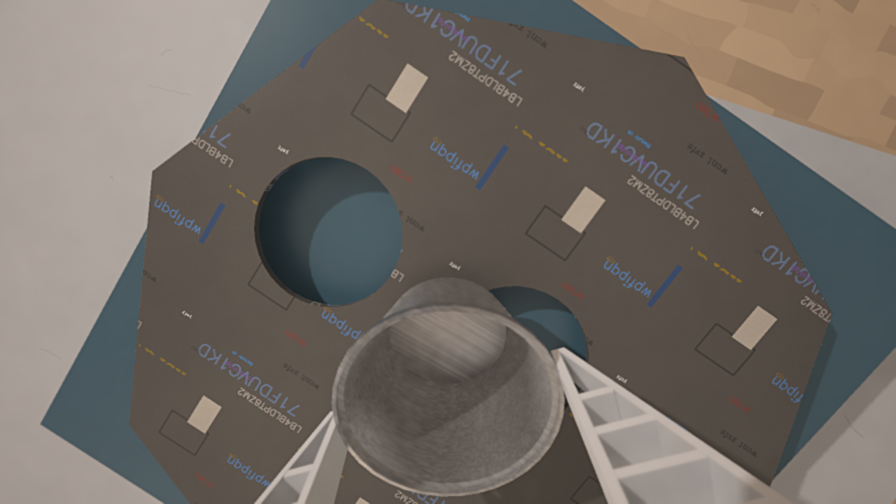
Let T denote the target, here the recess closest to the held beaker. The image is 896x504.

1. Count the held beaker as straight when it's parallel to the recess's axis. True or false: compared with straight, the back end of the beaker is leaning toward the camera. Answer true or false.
false

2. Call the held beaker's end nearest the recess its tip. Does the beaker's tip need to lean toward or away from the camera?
It needs to lean away from the camera.

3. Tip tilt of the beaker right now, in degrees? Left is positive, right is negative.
+3°

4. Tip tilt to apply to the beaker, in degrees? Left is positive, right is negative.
-3°

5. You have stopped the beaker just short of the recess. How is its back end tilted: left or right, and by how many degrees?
Right, 3°

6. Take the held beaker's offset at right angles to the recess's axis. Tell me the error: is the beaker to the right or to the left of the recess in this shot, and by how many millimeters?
To the left, 21.9 millimeters

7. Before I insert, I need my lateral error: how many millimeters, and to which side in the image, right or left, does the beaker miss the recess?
21.9 mm, left

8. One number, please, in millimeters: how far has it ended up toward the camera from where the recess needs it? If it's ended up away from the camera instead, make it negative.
+12.0 mm

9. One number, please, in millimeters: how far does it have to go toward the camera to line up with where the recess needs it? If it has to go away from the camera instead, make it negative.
-12.0 mm

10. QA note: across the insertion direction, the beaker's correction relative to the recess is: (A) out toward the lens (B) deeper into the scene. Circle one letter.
B
